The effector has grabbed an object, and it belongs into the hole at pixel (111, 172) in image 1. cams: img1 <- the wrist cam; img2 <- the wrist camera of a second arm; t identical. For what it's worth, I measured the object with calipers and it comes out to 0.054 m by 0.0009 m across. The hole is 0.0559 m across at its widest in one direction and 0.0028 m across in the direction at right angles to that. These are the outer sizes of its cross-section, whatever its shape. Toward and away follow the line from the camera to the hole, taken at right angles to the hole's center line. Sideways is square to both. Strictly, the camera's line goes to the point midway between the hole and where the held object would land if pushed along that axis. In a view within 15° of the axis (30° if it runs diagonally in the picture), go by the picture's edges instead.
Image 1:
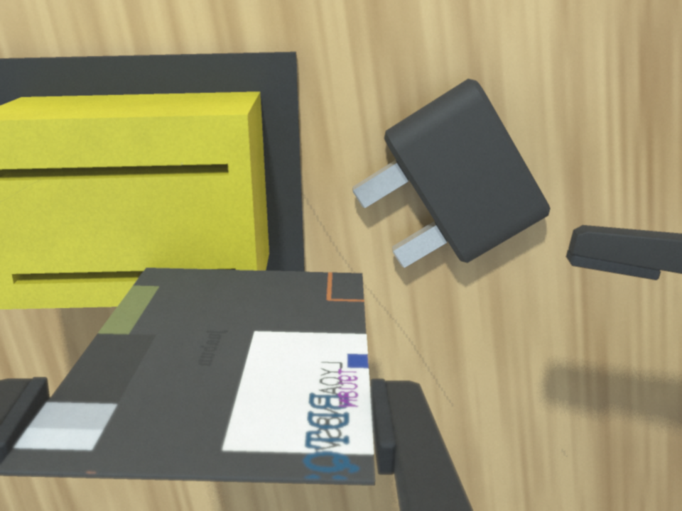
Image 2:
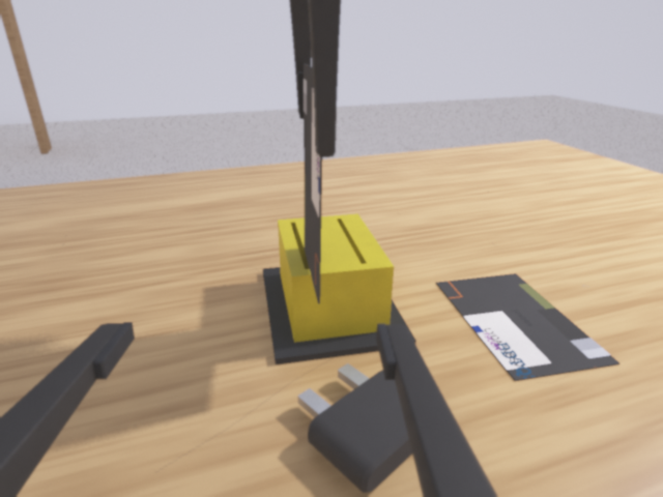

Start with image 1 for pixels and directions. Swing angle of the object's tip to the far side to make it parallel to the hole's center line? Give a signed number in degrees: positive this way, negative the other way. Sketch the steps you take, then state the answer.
If it were straight, the object would be seen about 22° from end-on
It's seen about 21° from end-on
Its back end leans 22 - 21 = 1° to the near side, so its tip points to the far side
So: -1
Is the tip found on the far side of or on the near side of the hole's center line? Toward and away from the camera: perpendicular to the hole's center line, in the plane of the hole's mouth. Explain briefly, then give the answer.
Image 1: tip at (254, 271), hole at (111, 172)
Image 2: tip at (311, 272), hole at (350, 238)
Let g be the gap along the axis, d the offset away from image 1's camera, and s the offset to the right in image 1
s ≈ 41.6 mm
In image 1 it looks -7.8 mm out along the axis: 0.36 g + 0.89 d - 0.29 s = -7.8
In image 2 it looks -15.6 mm out along the axis: 0.9 g + 0.13 d - 0.41 s = -15.6
Solving: g = 1.0 mm, d = 4.4 mm
So: Far side
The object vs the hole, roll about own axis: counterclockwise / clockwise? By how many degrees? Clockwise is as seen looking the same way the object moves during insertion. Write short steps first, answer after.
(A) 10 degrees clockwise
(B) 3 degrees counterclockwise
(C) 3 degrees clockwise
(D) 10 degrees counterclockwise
Across its tip, its midline runs from (151, 269) to (356, 274)
Matched to the hole, that would run from (152, 273) to (357, 269)
So it's rolled about 3° clockwise
So: C
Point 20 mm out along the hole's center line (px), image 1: (86, 195)
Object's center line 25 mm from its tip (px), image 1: (241, 310)
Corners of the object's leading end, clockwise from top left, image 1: (151, 267), (357, 272), (356, 275), (152, 270)
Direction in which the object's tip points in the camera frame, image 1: [0.01, -0.32, 0.95]
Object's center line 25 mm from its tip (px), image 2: (311, 220)
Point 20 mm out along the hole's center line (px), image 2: (350, 203)
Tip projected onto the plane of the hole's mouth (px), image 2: (311, 274)
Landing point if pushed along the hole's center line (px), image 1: (254, 270)
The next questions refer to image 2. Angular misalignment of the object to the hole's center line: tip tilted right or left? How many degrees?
Left, 1 degree
